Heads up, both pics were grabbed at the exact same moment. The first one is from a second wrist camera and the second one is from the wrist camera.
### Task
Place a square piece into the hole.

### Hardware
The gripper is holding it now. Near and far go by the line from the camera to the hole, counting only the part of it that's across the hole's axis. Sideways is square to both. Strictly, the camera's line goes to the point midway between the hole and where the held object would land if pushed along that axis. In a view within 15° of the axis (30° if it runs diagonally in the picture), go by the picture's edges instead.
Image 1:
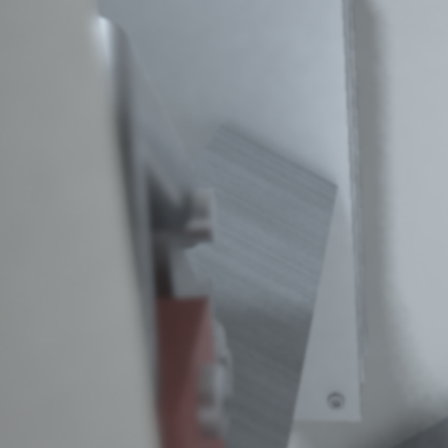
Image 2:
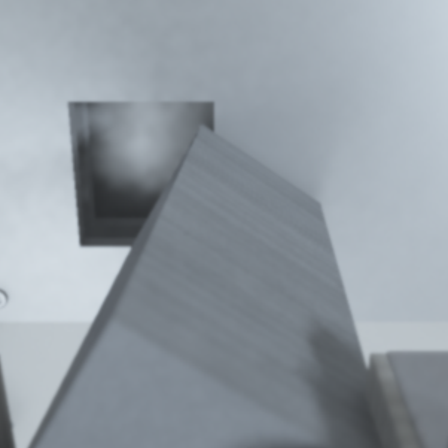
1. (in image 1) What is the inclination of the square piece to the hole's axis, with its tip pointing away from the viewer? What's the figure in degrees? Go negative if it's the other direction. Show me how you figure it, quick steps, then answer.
If it were straight, the square piece would be seen about 21° from end-on
It's seen about 24° from end-on
Its tail end leans 24 - 21 = 3° away from the viewer, so its tip points toward the viewer
Answer: -3

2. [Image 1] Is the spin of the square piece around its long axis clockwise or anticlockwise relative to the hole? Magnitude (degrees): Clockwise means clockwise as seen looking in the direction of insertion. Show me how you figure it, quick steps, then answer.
Across its tip, its midline runs from [194, 177] to [307, 237]
Matched to the hole, that would run from [189, 209] to [314, 206]
So it's rolled about 32° clockwise
Answer: Clockwise, 32°

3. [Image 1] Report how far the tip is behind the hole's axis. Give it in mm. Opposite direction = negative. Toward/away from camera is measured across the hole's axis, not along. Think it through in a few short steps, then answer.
Tip at [251, 207], hole at [219, 274]
Gap along the axis ≈ 1.2 mm
Pushed straight in, it lands at [252, 206]
Its miss has a component of 75.7 px toward the viewer
Scale that way ≈ 4.14 px/mm
Offset = 75.7 / 4.14 = 18.3 mm
Answer: -18.3

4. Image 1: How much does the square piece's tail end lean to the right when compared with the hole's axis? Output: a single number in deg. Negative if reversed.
2
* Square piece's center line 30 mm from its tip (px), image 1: [224, 268]
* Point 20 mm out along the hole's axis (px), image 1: [199, 313]
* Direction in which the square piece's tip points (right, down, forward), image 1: [0.16, -0.39, 0.91]
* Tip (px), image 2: [224, 224]
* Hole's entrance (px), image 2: [144, 177]
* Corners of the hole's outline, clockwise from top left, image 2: [67, 101], [214, 101], [214, 247], [79, 247]
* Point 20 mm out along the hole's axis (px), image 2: [135, 200]
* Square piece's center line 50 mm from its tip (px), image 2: [210, 311]
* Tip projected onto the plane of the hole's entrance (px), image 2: [224, 222]
